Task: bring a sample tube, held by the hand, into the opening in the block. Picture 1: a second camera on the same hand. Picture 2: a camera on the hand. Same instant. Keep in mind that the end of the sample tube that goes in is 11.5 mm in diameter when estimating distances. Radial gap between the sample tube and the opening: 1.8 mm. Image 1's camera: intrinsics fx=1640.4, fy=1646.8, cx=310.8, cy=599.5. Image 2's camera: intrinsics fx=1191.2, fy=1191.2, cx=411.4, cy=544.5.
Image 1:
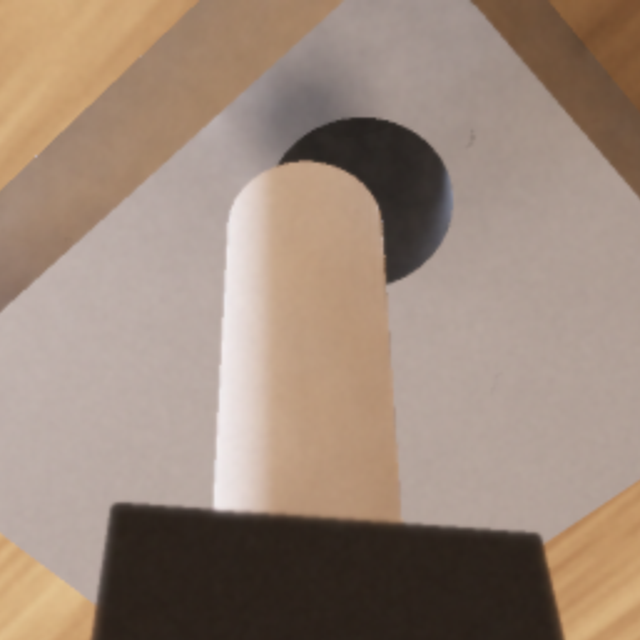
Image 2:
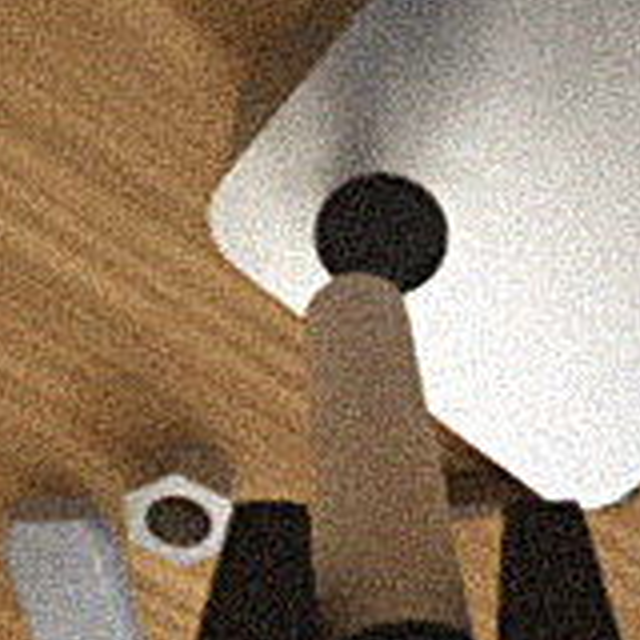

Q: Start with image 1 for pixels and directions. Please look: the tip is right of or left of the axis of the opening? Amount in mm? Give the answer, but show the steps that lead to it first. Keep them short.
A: Tip at (305, 223), opening at (360, 206)
Gap along the axis ≈ 8.9 mm
Pushed straight in, it lands at (304, 169)
Its miss has a component of 54.0 px left
Scale that way ≈ 12.53 px/mm
Offset = 54.0 / 12.53 = 4.3 mm
=> 4.3 mm left
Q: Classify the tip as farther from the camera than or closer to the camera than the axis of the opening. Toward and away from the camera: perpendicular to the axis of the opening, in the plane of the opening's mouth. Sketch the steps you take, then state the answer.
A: Image 1: tip at (305, 223), opening at (360, 206)
Image 2: tip at (356, 318), opening at (381, 238)
Let g be the gap along the axis, d the offset away from image 1's camera, and s the offset to the right in image 1
s ≈ -4.3 mm
In image 1 it looks 0.9 mm out along the axis: 0.46 g + 0.89 d + 0.03 s = 0.9
In image 2 it looks 8.3 mm out along the axis: 0.44 g - 0.17 d - 0.88 s = 8.3
Solving: g = 8.9 mm, d = -3.5 mm
=> closer
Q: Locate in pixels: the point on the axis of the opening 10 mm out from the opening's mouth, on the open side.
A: (364, 268)
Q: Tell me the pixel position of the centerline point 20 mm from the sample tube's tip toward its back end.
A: (306, 389)
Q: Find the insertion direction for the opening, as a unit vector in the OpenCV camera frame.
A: [-0.01, -0.65, 0.76]
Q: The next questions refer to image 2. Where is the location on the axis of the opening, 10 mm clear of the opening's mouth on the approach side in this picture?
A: (380, 282)
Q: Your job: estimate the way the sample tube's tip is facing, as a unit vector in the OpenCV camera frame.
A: [-0.10, -0.64, 0.76]
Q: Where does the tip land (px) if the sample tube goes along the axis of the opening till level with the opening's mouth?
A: (358, 278)
